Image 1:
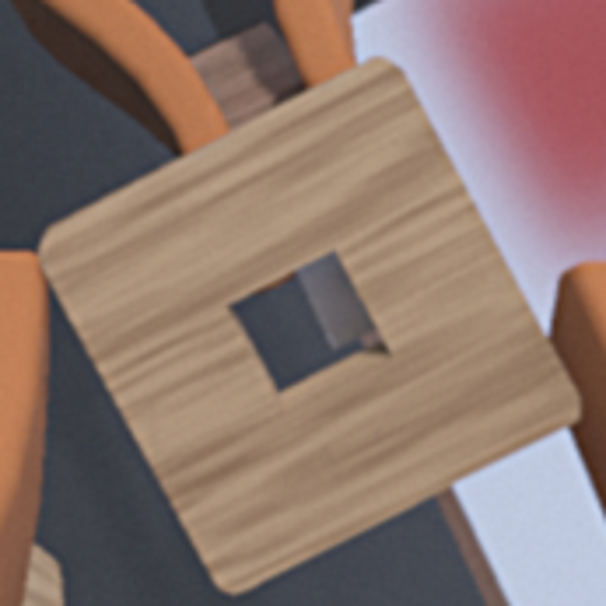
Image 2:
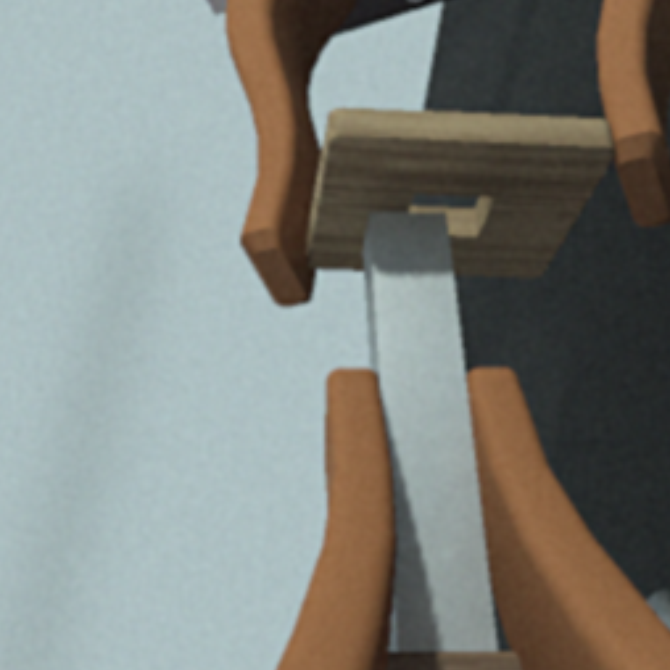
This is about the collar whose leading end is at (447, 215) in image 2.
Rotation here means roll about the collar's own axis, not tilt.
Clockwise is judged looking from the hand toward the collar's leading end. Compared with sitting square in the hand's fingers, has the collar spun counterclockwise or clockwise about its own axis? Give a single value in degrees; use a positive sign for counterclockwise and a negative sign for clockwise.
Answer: 29
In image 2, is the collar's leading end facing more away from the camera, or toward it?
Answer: toward
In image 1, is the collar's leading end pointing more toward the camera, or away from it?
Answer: away
